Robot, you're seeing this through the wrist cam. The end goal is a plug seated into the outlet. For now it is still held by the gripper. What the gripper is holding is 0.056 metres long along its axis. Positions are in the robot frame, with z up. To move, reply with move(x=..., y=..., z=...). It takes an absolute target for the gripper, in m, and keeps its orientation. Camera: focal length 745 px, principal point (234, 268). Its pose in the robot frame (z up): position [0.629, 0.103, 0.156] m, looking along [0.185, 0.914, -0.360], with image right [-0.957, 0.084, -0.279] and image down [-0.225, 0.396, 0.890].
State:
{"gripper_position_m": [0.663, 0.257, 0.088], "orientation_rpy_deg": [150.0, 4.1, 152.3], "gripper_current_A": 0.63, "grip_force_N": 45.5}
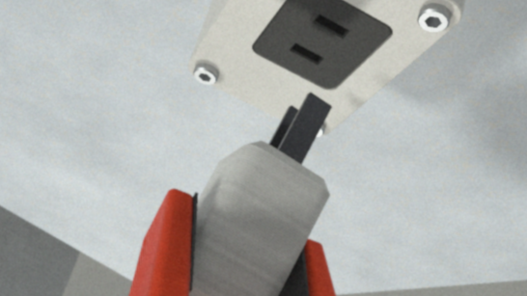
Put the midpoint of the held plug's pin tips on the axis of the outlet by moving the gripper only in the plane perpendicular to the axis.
move(x=0.665, y=0.253, z=0.088)
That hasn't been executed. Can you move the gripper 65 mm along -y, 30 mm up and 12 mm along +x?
move(x=0.675, y=0.192, z=0.118)
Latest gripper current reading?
0.63 A
